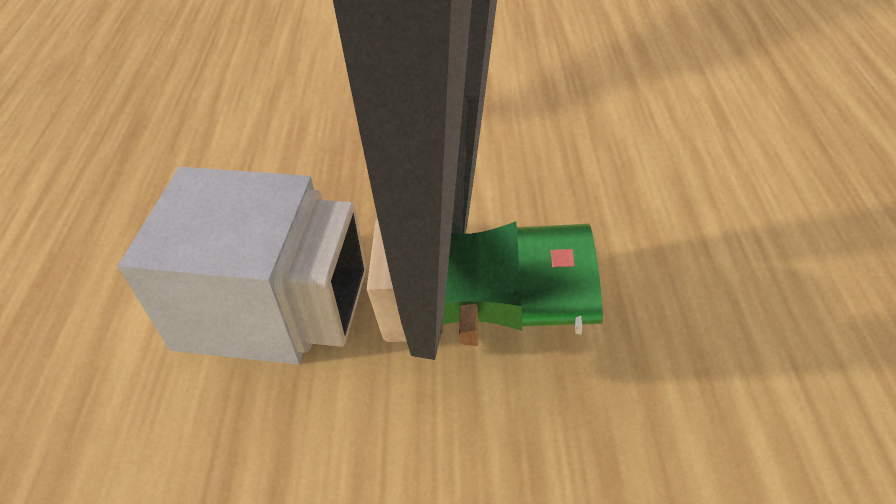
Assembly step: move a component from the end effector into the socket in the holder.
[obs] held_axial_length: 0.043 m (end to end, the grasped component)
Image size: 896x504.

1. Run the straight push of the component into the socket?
Not yet. Tilt the component's back end 7 degrees toward the bottom of the picture, pivoting on its tip. Turn it 2 degrees clockwise, as seen from its back end. Move the component 0.5 mm toward the top of the picture and 5.7 mm away from the viewer. Then slide it straight in.

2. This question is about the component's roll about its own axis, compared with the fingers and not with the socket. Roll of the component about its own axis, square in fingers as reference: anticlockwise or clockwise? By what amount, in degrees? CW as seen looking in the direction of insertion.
anticlockwise, 3 degrees

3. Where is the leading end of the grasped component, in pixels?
[379, 280]

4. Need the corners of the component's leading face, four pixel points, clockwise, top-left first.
[375, 220], [389, 272], [383, 339], [366, 289]

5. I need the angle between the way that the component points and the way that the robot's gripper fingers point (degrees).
84 degrees

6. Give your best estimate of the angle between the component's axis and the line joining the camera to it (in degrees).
79 degrees

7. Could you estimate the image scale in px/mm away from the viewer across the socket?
1.2

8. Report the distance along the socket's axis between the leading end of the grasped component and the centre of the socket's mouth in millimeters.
7.8 mm

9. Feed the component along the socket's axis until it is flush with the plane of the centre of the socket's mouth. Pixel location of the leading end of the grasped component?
[341, 276]
